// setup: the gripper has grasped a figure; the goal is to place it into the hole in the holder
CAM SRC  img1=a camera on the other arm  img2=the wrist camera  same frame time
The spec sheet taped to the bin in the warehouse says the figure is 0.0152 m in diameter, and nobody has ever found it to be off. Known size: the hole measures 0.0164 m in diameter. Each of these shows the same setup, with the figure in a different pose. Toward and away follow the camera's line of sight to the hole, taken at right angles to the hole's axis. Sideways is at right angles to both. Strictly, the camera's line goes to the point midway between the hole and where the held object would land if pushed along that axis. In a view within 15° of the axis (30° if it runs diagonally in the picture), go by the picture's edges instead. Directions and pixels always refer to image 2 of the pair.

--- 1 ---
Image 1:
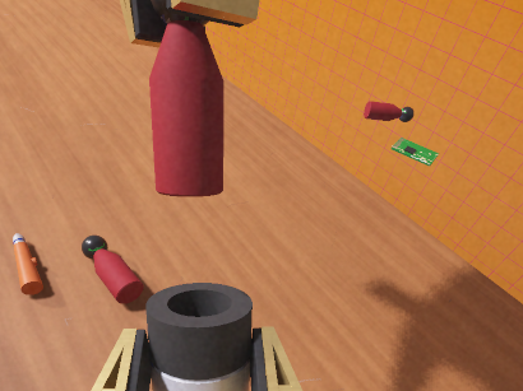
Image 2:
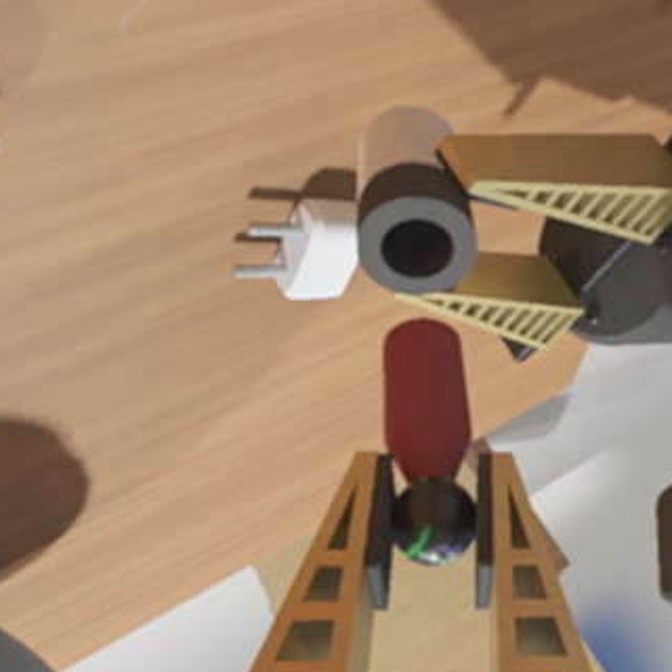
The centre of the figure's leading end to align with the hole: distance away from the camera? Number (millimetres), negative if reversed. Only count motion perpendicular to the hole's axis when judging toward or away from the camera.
-1.8
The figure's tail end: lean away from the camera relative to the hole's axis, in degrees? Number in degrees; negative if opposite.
0

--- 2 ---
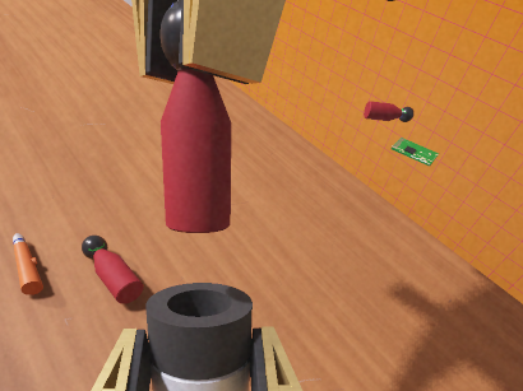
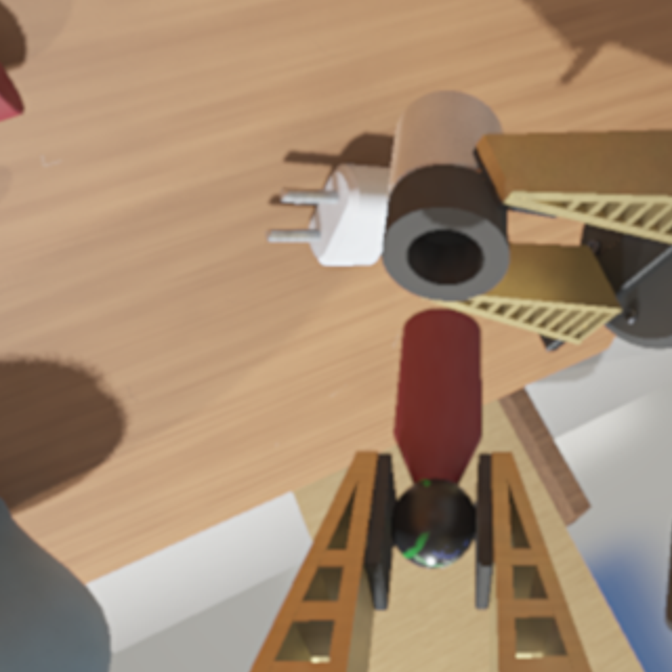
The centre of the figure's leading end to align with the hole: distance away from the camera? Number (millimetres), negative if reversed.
0.0
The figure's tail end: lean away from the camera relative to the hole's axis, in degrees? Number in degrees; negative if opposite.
0

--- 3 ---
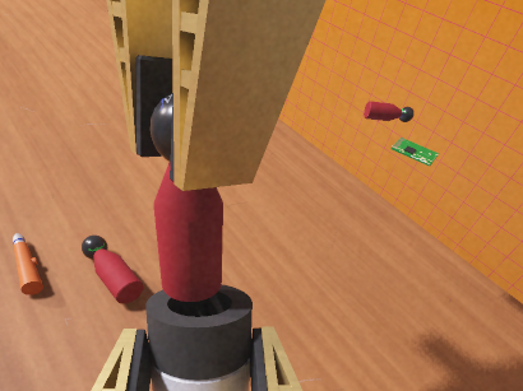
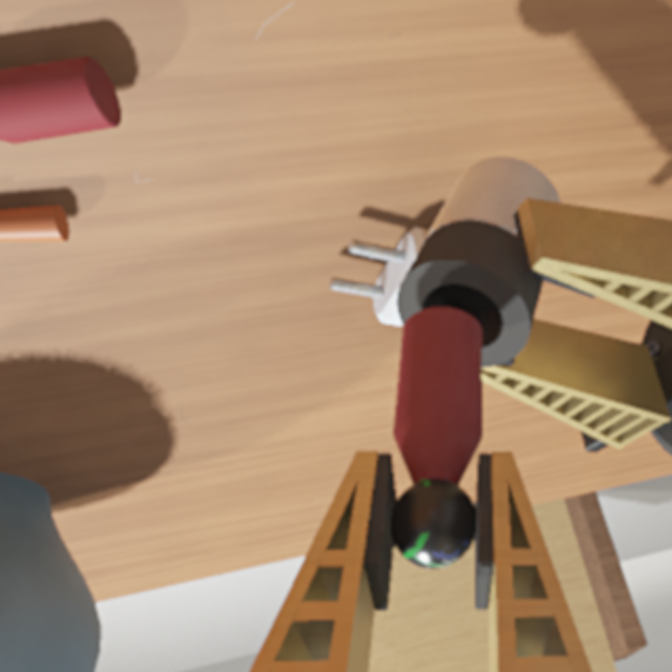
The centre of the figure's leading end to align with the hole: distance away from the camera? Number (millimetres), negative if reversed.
-1.4
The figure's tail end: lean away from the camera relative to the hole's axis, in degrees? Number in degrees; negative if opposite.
+4

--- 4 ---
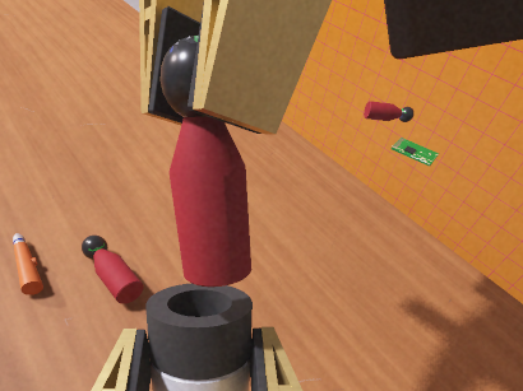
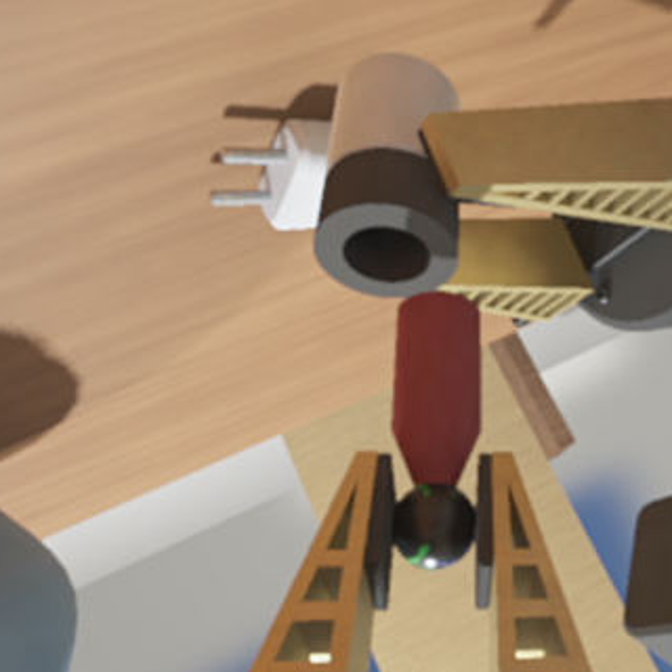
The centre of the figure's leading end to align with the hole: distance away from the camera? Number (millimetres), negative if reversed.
-0.2
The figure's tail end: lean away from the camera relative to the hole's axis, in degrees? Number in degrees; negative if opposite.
+6
